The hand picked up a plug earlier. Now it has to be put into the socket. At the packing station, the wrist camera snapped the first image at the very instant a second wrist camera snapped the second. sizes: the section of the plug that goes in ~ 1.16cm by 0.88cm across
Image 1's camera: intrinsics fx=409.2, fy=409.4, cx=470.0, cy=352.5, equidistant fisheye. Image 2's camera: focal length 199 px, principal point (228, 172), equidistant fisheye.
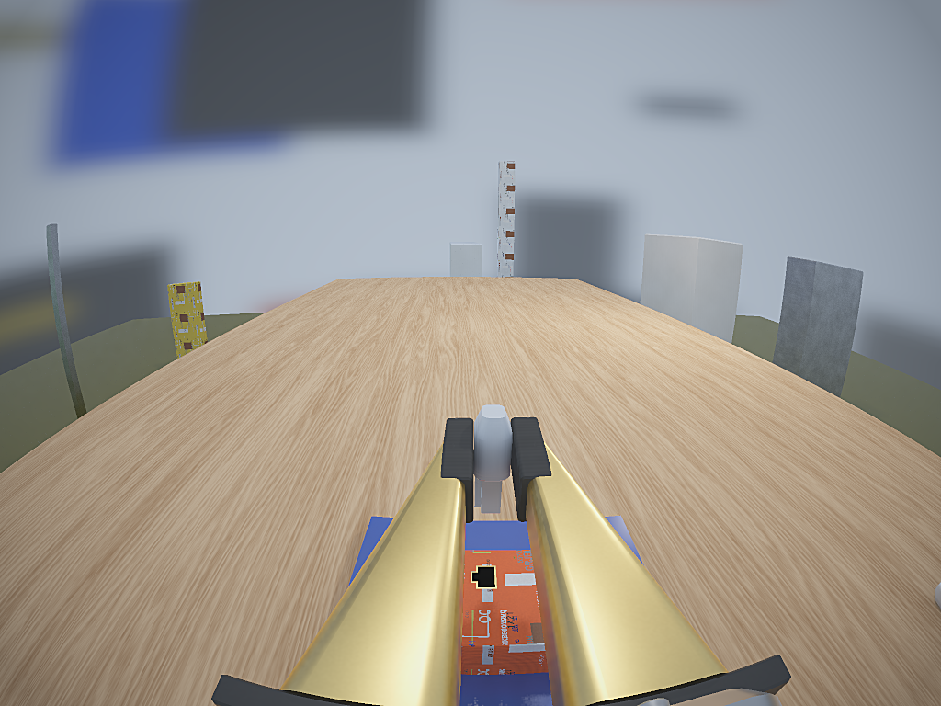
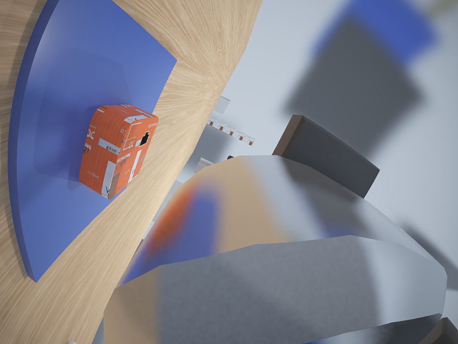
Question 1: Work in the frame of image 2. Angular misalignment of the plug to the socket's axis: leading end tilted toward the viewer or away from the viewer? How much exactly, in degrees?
0°
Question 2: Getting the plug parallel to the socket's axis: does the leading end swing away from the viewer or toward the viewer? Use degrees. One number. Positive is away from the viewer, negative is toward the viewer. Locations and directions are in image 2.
0
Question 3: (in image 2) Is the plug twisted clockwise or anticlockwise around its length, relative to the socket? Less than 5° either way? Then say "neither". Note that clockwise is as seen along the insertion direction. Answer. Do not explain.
neither
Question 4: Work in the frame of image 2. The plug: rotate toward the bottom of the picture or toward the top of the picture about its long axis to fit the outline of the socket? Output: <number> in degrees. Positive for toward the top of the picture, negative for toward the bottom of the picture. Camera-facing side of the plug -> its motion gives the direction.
0
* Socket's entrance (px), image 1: (486, 577)
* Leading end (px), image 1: (490, 503)
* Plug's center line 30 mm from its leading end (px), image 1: (492, 428)
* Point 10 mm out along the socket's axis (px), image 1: (487, 560)
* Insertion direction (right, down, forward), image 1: [-0.01, 0.96, 0.29]
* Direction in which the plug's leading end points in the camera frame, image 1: [-0.01, 0.96, 0.28]
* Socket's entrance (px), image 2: (144, 139)
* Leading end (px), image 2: (197, 165)
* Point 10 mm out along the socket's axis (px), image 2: (157, 146)
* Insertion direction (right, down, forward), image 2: [-0.89, -0.43, -0.16]
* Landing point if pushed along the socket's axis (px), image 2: (144, 140)
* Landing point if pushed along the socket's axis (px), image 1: (486, 577)
